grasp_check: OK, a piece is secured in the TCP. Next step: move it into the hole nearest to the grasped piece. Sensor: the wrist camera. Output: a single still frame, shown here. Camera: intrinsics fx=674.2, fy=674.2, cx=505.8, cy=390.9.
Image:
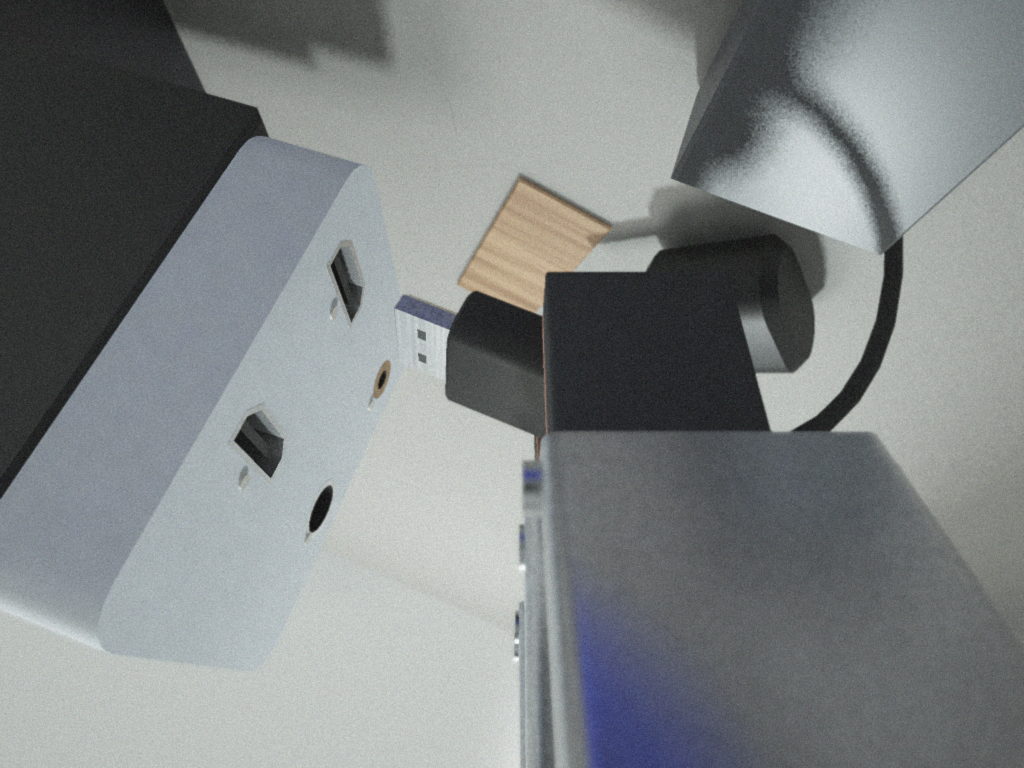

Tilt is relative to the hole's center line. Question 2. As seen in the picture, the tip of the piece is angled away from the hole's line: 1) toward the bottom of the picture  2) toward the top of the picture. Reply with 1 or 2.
2

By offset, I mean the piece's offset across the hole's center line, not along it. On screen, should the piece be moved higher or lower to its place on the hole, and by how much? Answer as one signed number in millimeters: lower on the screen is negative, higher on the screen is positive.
+3.7 mm

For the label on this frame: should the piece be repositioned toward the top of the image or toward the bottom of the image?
Top

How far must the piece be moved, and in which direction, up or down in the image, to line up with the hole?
3.7 mm up

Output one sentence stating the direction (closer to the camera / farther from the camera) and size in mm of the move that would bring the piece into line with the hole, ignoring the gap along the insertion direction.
Move it 3.3 mm closer to the camera.

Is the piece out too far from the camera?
Yes

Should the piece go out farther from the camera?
No
